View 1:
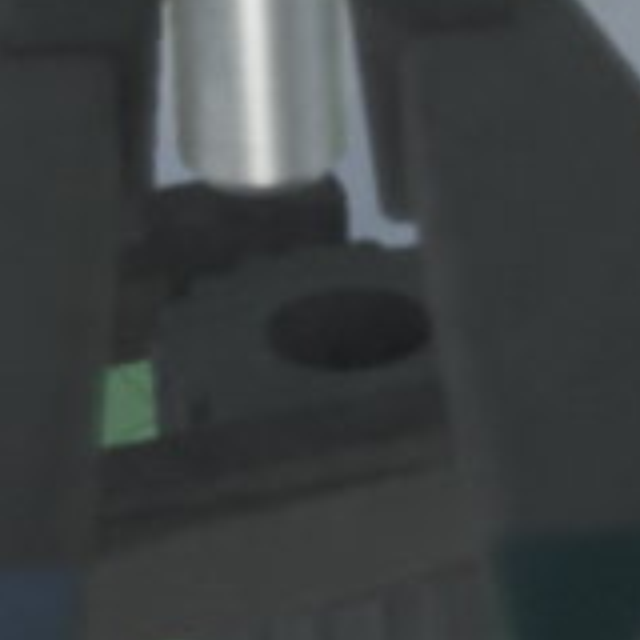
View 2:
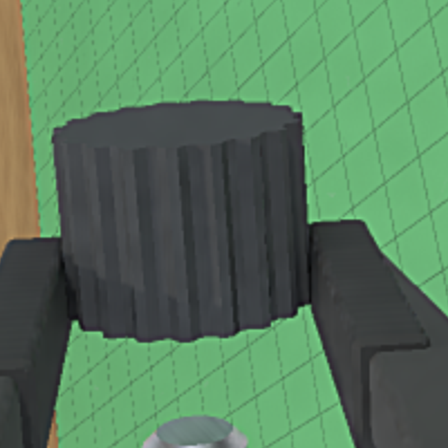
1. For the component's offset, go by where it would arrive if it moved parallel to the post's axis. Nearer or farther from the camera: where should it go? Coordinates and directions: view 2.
nearer
